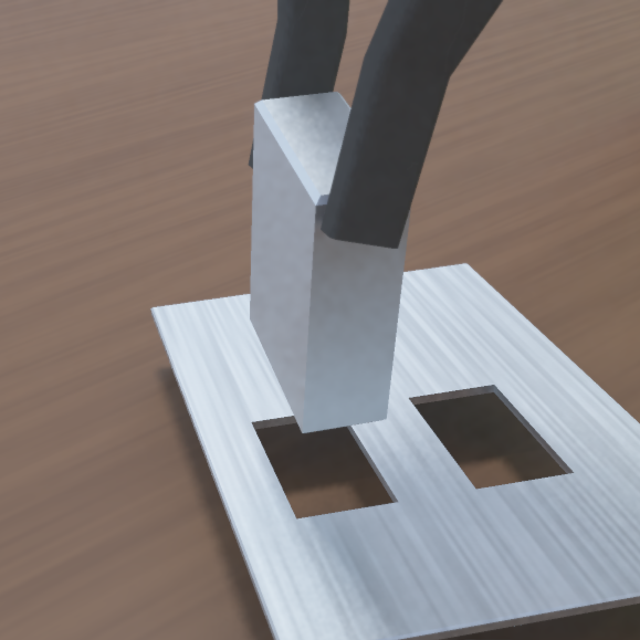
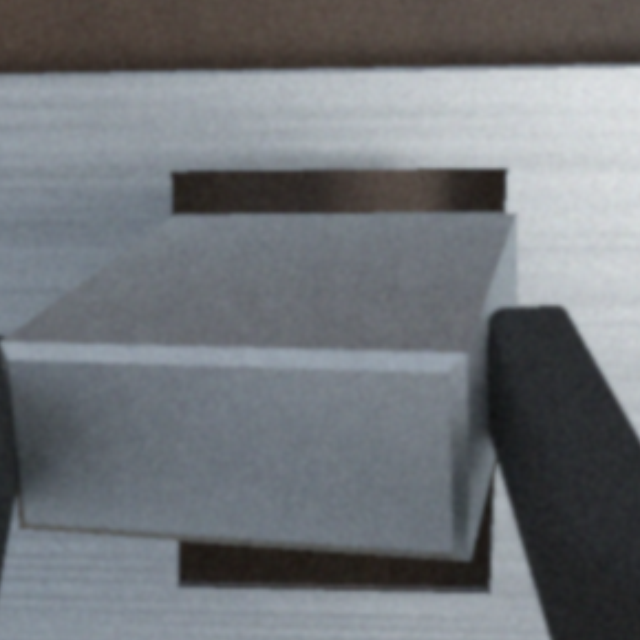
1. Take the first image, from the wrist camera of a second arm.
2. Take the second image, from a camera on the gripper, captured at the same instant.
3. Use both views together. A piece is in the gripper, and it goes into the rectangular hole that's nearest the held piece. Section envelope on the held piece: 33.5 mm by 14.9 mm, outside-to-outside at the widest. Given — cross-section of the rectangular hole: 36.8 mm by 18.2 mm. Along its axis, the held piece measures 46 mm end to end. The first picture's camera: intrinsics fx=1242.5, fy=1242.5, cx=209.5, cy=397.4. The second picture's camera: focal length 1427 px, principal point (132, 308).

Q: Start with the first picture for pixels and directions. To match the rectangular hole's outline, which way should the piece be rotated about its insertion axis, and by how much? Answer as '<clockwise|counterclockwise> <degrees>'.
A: clockwise 3

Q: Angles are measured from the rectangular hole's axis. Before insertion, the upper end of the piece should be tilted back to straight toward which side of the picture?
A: Left

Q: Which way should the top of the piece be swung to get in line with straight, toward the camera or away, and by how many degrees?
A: Away from the camera, 12°
